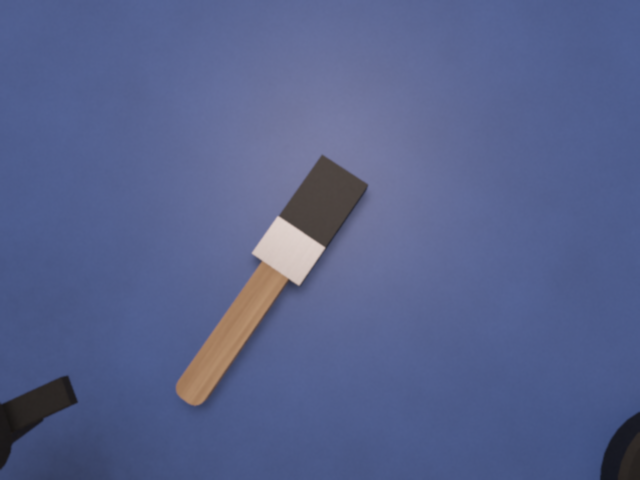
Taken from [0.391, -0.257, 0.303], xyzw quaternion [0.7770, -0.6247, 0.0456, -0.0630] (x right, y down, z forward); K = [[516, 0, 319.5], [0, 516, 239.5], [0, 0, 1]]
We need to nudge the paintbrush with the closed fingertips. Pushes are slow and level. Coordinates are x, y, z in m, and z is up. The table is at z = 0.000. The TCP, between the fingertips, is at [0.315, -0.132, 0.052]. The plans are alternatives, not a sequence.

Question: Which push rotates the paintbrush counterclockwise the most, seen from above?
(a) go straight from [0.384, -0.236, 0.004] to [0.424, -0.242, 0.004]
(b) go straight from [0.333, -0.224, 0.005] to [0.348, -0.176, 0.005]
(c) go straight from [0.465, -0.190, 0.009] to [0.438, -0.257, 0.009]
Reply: (a)

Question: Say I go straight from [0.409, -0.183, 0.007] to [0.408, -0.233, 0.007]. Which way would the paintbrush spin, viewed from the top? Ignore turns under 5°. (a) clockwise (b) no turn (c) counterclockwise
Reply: c

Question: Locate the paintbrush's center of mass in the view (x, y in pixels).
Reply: [277, 268]

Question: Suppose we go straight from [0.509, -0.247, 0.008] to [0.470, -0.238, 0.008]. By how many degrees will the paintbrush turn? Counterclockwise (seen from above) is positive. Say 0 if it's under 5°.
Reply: 0

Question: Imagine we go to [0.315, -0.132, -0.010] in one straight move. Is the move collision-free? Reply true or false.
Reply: false

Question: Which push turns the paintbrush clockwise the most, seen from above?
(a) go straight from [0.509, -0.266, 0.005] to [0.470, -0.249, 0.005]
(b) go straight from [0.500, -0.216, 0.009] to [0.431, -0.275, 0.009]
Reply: (b)

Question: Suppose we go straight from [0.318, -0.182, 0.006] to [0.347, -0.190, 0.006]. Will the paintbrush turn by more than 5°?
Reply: No.
